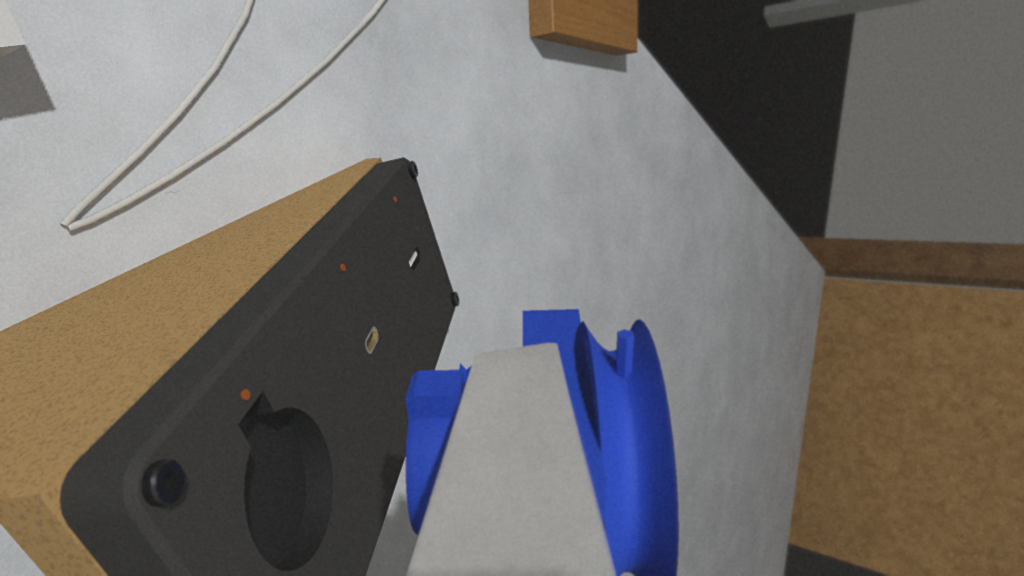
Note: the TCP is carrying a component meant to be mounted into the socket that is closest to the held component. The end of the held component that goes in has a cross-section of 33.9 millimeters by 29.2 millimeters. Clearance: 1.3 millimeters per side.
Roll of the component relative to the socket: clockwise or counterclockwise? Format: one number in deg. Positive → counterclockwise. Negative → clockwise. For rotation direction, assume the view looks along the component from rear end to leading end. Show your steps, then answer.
Across its leading end, its midline runs from (409, 515) to (429, 413)
Matched to the socket, that would run from (408, 513) to (429, 415)
So it's rolled about 2° counterclockwise
Answer: +2

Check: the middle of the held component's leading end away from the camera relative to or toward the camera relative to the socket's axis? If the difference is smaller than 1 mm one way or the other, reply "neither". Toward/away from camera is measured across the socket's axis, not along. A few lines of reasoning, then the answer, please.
Leading end at (420, 459), socket at (294, 485)
Gap along the axis ≈ 26.8 mm
Pushed straight in, it lands at (299, 475)
Its miss has a component of 5.9 px away from the camera
Scale that way ≈ 2.73 px/mm
Offset = 5.9 / 2.73 = 2.2 mm
Answer: away

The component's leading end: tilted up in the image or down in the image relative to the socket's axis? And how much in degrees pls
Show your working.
Leading end at (420, 459)
30 mm back along its center line: (570, 456)
If it were straight, that would be at (567, 440)
The difference has a component of 16.7 px down in the image
At about 5.32 px/mm, that's 16.7 / 5.32 = 3.1 mm
Its rear end leans asin(3.1 / 30) = 6° that way, so its leading end points up in the image
Answer: 6° up

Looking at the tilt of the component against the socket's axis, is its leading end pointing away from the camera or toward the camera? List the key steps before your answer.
If it were straight, the component would be seen about 69° from end-on
It's seen about 79° from end-on
Its rear end leans 79 - 69 = 10° away from the camera, so its leading end points toward the camera
Answer: toward
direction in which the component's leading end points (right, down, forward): [-1.00, 0.03, 0.04]
